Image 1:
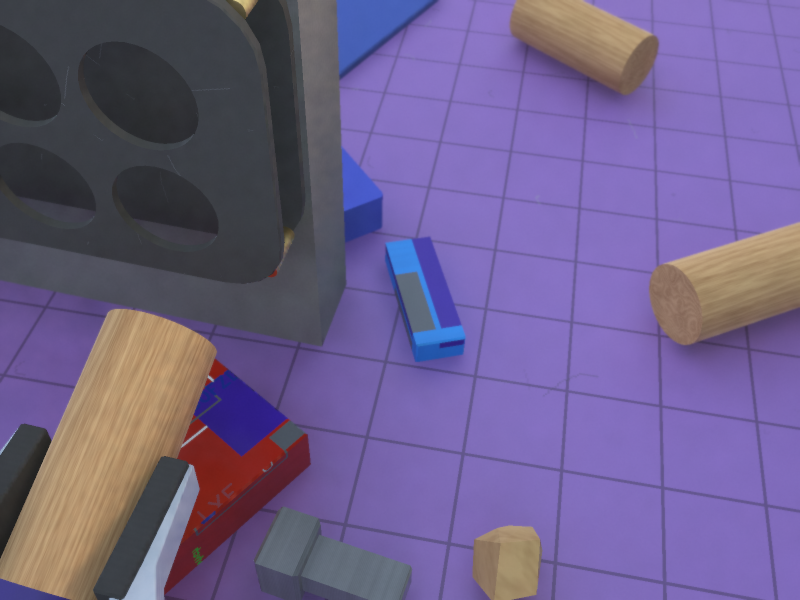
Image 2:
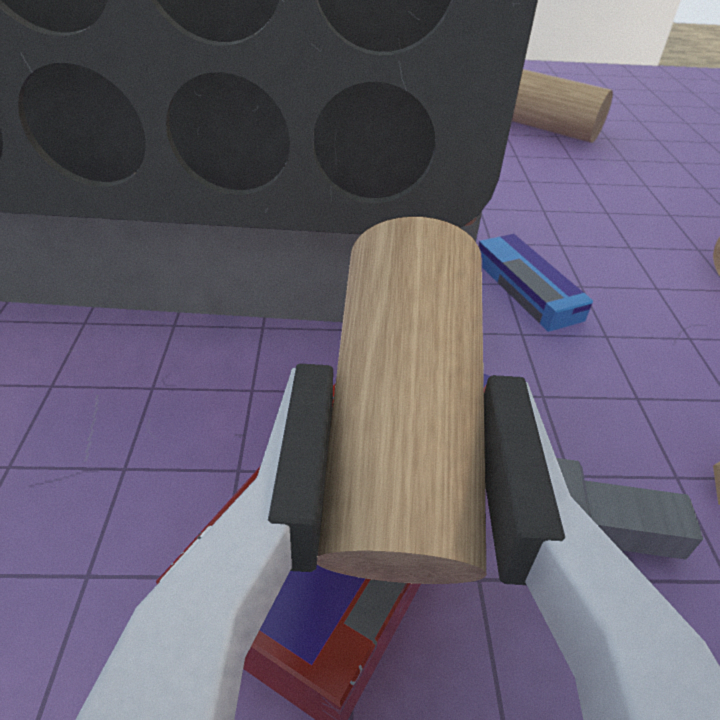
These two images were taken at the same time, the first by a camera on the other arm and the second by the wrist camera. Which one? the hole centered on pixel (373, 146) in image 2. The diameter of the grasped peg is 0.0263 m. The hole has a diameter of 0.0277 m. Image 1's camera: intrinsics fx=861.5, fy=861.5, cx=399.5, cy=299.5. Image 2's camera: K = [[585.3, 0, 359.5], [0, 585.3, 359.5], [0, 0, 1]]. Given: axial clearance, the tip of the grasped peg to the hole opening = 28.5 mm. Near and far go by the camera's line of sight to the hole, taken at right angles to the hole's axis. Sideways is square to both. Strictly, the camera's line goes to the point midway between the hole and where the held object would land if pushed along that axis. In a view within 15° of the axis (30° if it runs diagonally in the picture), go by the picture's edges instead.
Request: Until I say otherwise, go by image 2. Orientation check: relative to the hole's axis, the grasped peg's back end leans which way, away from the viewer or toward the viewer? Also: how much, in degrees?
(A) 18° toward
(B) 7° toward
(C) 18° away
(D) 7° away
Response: C
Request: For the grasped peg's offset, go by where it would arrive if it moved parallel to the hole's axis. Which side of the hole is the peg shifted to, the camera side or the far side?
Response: The far side, 12.2 mm.
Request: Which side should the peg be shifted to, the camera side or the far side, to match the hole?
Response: The camera side, 12.2 mm.
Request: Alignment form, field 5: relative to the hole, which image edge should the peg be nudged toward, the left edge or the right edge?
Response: Left edge
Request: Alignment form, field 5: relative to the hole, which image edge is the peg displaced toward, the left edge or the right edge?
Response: Right edge
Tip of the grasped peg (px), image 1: (162, 334)
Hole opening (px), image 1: (165, 210)
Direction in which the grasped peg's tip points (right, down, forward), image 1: [0.26, -0.89, 0.38]
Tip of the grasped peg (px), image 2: (415, 262)
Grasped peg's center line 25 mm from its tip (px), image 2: (409, 371)
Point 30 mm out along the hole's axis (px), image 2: (370, 211)
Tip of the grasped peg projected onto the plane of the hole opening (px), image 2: (411, 196)
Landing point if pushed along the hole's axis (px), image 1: (209, 250)
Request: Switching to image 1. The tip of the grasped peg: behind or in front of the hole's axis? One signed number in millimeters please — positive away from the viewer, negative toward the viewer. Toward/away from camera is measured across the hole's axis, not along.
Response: 5.1
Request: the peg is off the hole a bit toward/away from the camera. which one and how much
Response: away, 5.1 mm
